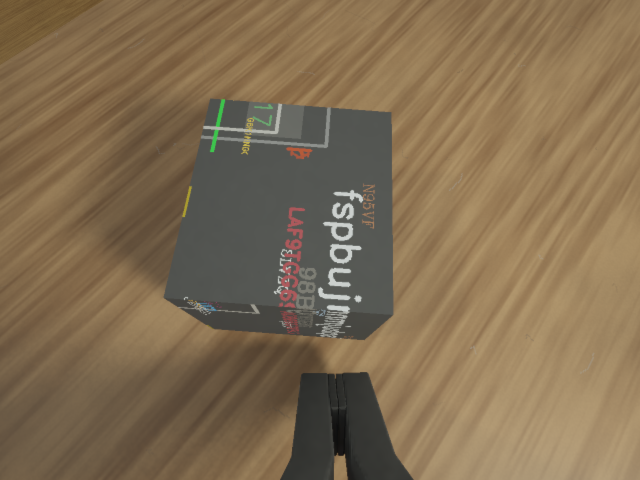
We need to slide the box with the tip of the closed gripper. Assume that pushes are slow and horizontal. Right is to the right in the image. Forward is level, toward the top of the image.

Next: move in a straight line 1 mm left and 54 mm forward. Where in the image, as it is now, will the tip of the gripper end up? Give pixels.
[328, 243]

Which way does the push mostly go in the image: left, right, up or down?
up

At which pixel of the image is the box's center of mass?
[294, 230]

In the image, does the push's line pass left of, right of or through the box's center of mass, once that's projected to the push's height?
Right of it

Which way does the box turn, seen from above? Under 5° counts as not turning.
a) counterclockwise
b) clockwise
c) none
a

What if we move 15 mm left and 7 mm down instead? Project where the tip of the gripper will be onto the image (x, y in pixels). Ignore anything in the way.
[289, 395]
